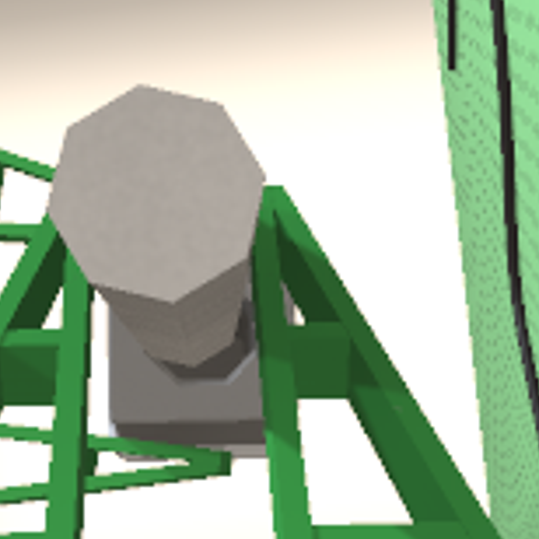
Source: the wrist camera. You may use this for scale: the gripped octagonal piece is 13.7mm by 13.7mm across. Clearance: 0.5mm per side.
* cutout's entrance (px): (201, 326)
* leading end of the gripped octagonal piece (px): (184, 308)
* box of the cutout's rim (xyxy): [148, 273, 255, 379]
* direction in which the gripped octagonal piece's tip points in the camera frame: [0.02, 0.16, 0.99]

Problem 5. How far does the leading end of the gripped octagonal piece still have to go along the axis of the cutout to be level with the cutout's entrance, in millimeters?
Unclear when looking along the axis: roughly 14 to 37 mm. A side view would help.
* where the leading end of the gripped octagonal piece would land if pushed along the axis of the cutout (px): (184, 333)
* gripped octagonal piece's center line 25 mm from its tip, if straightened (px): (185, 270)

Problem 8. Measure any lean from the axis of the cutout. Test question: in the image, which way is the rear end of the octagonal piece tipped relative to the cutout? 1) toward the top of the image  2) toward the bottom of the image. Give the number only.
2

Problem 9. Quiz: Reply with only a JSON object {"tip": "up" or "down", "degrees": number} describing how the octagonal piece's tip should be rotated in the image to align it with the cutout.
{"tip": "down", "degrees": 5}

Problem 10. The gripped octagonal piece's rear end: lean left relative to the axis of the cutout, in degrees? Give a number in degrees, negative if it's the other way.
1

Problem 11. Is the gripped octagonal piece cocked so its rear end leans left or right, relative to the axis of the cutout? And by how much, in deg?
1 degree left

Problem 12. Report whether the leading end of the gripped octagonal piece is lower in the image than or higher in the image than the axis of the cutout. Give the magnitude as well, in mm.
1 mm lower

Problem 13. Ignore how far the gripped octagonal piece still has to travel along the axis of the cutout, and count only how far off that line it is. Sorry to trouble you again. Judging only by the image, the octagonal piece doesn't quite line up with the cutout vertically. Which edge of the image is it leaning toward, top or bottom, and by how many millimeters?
Bottom, 1 mm
